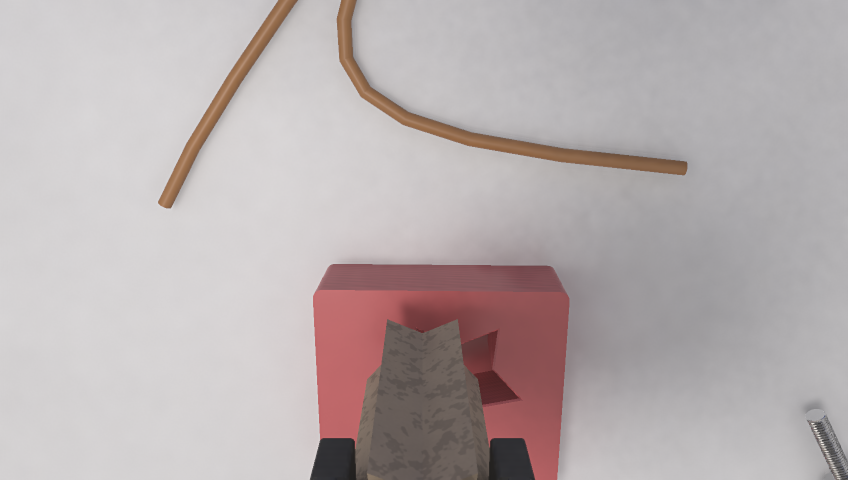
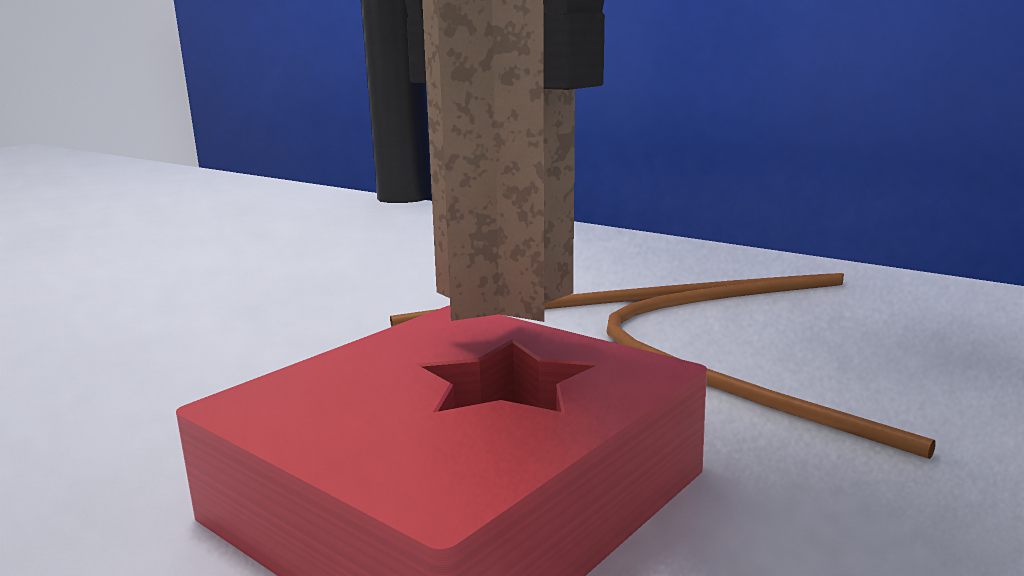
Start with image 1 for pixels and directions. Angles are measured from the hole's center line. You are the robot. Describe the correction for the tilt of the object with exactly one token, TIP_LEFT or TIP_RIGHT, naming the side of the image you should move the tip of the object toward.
TIP_RIGHT

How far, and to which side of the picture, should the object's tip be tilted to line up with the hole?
2° to the right

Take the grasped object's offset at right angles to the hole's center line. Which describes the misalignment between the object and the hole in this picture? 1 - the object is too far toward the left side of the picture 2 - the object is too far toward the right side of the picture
1

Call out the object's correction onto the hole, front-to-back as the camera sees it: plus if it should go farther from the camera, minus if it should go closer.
+14.7 mm

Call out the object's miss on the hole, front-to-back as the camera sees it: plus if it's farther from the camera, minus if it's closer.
-14.7 mm
